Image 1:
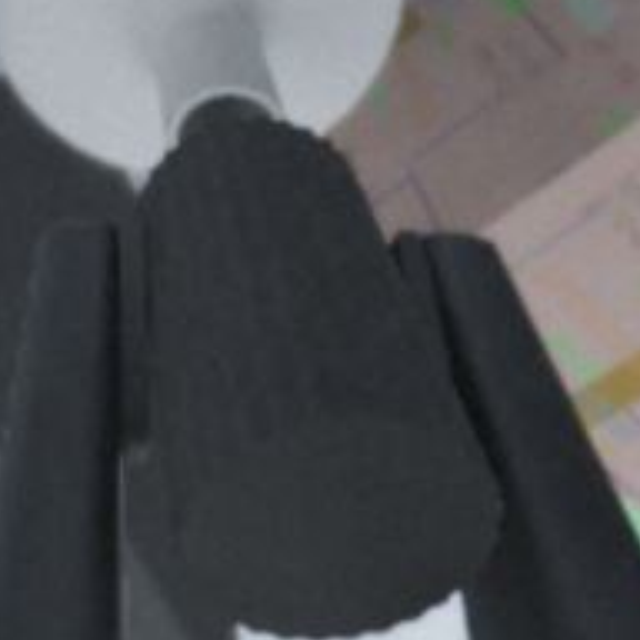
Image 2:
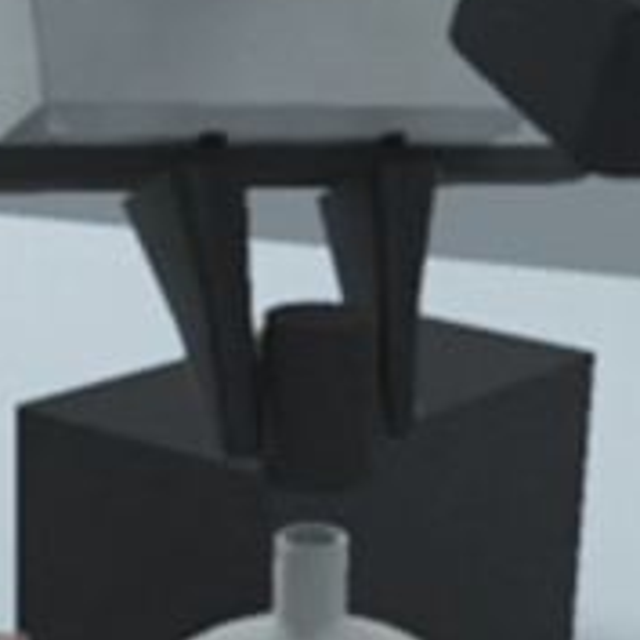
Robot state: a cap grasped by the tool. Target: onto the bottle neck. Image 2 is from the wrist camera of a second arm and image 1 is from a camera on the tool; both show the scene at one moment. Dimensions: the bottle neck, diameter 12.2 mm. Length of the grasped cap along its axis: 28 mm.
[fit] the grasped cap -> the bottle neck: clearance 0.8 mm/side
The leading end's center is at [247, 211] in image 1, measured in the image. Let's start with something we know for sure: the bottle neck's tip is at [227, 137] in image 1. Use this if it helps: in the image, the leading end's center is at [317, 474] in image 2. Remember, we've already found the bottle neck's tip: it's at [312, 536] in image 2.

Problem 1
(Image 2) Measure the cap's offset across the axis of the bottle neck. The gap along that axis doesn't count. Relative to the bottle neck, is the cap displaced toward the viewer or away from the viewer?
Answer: Toward the viewer
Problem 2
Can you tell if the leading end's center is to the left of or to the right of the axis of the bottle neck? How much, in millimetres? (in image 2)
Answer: 0 mm
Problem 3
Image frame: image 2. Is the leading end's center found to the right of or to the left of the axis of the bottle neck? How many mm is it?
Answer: 0 mm
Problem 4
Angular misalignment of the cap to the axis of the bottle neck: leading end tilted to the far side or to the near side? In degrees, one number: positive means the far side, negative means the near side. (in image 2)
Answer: 1
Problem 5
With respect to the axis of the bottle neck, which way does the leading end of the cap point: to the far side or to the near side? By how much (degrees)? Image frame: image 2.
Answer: 1° to the far side
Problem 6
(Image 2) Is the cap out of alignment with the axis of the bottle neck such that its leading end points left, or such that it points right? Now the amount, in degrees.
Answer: 1° right
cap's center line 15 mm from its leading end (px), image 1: [288, 355]
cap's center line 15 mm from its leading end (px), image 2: [319, 389]
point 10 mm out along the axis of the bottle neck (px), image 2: [314, 481]
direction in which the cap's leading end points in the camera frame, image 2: [-0.05, 0.97, 0.24]
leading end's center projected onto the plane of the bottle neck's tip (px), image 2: [314, 538]
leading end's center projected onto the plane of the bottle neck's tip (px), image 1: [227, 130]
